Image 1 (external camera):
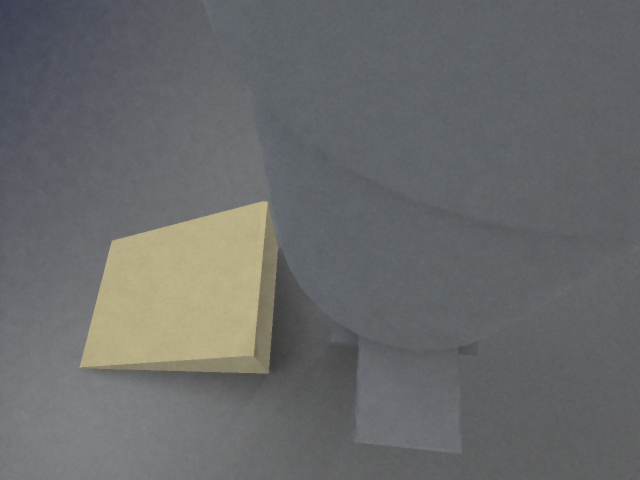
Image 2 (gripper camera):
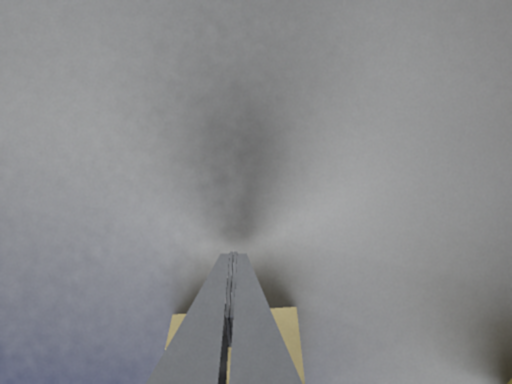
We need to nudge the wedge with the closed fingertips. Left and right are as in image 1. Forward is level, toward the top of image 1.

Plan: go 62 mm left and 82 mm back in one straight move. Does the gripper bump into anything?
No.
